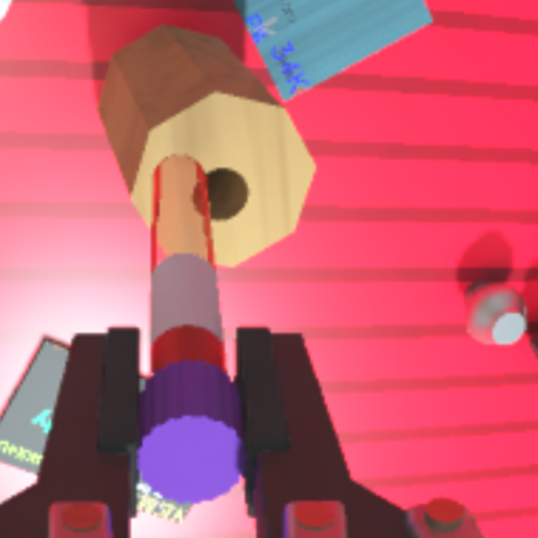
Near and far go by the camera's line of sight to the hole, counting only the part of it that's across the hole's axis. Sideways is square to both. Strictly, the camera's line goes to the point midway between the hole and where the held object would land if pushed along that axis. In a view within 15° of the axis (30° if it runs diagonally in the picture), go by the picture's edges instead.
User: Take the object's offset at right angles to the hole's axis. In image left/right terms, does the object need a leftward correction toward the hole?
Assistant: No
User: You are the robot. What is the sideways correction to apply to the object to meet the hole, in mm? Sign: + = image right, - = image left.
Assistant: +6 mm
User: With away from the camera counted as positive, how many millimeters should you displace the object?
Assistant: 17 mm
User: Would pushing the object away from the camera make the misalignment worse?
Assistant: No
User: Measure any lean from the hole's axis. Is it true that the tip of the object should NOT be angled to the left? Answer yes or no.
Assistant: no
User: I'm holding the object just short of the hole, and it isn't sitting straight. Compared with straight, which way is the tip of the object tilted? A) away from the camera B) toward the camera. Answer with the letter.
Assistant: A
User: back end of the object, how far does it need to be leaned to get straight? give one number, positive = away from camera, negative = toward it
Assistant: +5°
